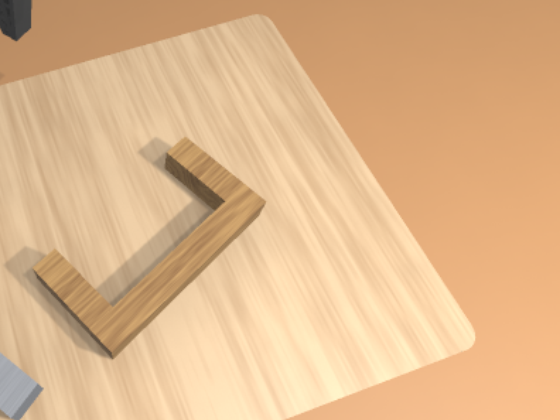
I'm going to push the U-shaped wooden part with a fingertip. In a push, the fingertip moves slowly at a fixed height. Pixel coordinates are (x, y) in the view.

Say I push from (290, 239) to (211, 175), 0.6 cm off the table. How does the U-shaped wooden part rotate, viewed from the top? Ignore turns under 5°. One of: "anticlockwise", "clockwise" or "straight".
anticlockwise

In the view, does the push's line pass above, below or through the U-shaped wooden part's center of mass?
Above it

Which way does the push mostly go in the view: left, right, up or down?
left
